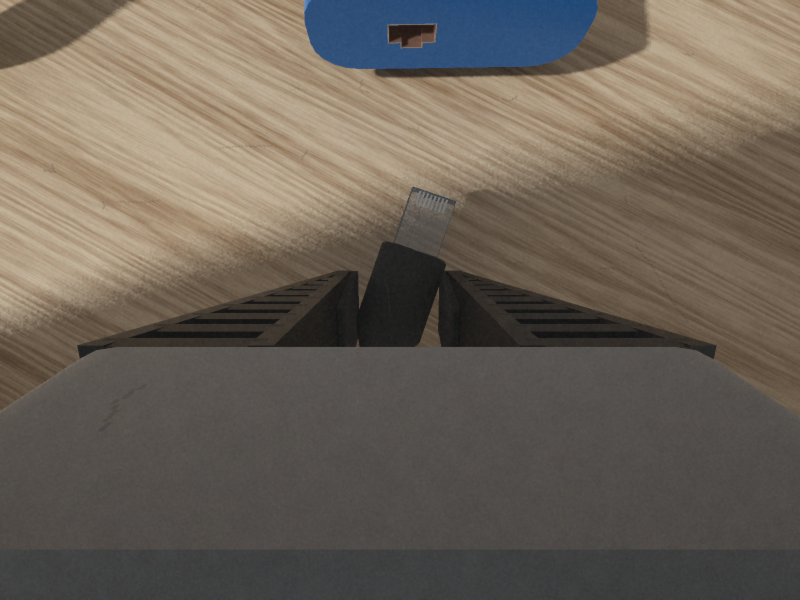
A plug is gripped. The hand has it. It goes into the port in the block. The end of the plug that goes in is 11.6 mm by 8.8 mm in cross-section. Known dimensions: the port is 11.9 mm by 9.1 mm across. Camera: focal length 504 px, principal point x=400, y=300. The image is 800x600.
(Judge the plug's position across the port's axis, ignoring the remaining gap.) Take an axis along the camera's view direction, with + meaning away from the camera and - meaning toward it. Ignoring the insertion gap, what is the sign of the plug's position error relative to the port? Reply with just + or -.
+
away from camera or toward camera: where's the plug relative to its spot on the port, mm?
away from camera, 3 mm
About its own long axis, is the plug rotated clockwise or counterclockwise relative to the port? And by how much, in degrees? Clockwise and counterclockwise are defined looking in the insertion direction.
0°
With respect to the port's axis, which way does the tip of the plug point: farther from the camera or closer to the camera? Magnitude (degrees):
7° closer
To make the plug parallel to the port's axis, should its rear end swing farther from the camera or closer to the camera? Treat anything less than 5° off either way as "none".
closer
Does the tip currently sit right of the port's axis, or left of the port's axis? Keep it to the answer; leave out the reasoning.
right
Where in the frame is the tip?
x=433, y=196
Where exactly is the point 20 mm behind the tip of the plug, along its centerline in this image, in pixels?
x=408, y=270
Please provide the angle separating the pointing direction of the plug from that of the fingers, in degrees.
75
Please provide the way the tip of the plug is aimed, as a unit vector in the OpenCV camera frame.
[0.32, -0.95, -0.01]
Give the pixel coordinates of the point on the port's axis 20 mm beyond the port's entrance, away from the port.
x=413, y=106
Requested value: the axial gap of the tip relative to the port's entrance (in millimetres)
43
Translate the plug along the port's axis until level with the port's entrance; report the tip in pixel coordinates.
x=430, y=39
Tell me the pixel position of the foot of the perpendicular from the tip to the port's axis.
x=415, y=193
